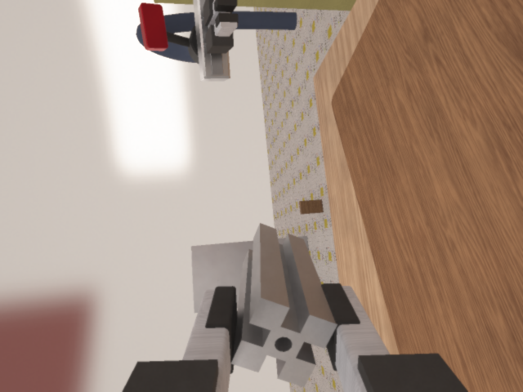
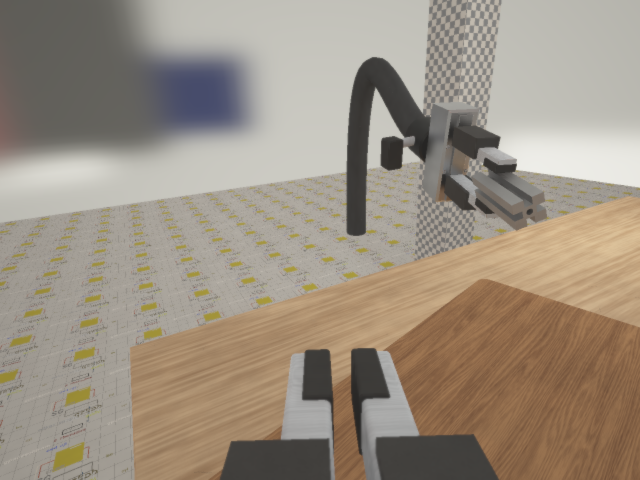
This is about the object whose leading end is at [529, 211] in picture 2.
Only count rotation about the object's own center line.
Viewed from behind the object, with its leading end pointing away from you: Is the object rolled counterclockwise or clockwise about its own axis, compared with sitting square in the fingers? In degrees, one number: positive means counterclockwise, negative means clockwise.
-23
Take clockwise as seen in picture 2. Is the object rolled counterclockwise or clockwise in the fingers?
counterclockwise
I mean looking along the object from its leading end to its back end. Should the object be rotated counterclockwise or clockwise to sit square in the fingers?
clockwise
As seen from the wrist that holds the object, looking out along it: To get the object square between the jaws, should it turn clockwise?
no
